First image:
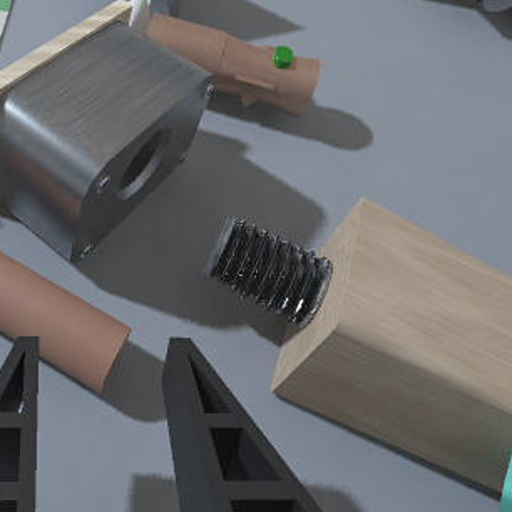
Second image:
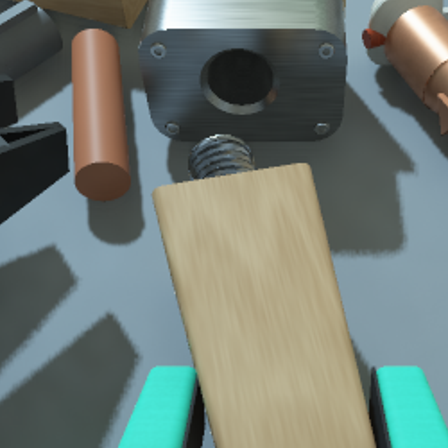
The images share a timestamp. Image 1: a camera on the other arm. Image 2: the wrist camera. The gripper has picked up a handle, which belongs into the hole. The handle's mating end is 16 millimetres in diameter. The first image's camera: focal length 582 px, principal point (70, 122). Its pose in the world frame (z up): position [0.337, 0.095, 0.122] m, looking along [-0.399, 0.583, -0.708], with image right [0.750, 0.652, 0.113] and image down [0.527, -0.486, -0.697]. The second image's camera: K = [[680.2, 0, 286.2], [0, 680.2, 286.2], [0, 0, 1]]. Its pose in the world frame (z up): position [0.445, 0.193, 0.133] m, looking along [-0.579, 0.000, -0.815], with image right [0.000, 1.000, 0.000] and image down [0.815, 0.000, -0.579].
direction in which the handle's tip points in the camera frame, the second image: [-0.23, -0.80, 0.56]
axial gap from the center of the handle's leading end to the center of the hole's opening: 23.4 mm
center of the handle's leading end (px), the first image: (216, 245)
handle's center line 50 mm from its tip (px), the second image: (262, 330)
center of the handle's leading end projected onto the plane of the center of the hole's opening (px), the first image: (131, 184)
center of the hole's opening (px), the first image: (144, 164)
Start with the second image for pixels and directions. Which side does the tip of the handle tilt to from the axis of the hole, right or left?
left
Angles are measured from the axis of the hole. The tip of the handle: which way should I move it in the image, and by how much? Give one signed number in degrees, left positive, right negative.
-13°
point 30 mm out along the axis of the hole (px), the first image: (257, 242)
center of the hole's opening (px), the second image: (240, 82)
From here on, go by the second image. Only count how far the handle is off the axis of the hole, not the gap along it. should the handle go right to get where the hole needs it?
yes
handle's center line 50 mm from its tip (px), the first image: (455, 362)
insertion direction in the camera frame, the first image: [-0.75, -0.53, 0.40]
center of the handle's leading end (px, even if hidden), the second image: (219, 158)
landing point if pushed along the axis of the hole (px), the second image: (224, 95)
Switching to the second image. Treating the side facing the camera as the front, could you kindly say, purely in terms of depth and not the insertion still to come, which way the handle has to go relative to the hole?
Toward the front
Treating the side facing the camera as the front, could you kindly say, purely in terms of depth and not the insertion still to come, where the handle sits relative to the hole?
Behind it
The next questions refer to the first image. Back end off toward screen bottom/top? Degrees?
Toward screen top, 10°
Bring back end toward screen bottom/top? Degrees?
Toward screen bottom, 10°
